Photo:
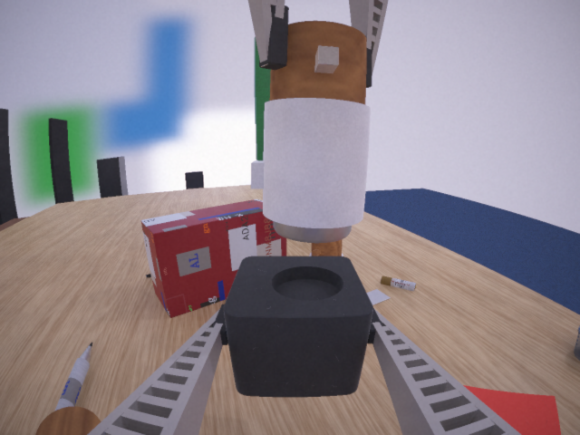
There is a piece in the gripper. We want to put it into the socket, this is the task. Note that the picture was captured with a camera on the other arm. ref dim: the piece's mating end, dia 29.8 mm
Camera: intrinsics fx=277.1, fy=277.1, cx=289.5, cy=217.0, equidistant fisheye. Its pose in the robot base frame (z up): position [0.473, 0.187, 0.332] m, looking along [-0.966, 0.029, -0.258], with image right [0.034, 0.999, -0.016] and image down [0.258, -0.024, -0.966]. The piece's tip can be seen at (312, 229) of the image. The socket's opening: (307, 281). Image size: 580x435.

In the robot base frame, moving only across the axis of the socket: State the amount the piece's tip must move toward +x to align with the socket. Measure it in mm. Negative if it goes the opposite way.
-1.6
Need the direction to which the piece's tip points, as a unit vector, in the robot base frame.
[-0.02, -0.04, -1.00]
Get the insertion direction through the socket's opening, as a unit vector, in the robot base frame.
[0.00, -0.02, -1.00]
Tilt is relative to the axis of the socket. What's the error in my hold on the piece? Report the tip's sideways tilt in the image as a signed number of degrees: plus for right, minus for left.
-2°
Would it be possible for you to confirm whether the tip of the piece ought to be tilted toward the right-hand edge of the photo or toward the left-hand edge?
It ought to be tilted toward the right-hand edge.
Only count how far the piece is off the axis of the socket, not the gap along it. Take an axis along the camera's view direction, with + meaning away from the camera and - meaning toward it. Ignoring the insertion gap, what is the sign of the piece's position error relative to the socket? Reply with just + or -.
-
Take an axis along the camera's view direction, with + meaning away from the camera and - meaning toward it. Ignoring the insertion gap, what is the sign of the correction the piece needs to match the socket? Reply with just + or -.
+
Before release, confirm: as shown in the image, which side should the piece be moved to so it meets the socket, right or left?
Left
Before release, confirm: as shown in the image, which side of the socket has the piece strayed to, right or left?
Right
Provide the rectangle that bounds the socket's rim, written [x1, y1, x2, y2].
[271, 266, 343, 300]
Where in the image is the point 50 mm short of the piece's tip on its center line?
(317, 95)
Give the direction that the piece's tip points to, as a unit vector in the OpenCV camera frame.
[-0.03, 0.96, 0.28]
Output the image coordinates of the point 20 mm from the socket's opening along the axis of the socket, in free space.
(308, 236)
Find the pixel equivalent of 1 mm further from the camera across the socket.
1.1
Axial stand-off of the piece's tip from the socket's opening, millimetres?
23.3 mm
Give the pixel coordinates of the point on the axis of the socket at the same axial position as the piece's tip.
(308, 228)
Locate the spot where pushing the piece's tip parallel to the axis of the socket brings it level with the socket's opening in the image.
(310, 283)
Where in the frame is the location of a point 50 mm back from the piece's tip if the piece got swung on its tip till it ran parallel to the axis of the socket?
(313, 95)
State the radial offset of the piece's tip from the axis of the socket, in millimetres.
2.0 mm
